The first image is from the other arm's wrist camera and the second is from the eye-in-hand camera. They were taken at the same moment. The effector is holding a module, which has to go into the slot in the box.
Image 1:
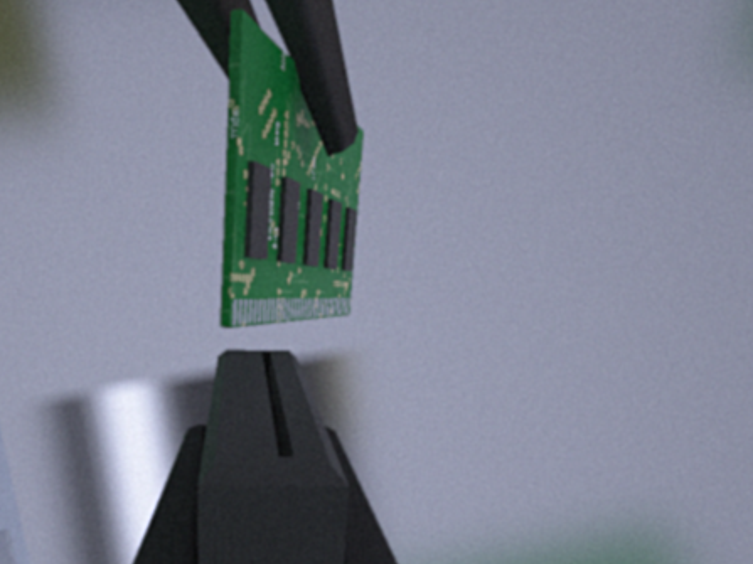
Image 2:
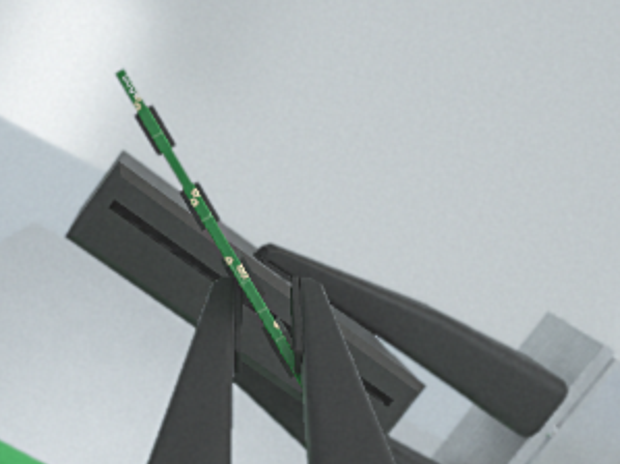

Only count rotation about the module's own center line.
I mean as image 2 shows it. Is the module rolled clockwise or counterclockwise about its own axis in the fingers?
counterclockwise
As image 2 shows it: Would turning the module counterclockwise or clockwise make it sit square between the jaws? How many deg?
32° clockwise
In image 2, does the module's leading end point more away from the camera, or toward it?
away
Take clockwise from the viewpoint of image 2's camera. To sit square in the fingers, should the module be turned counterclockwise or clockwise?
clockwise
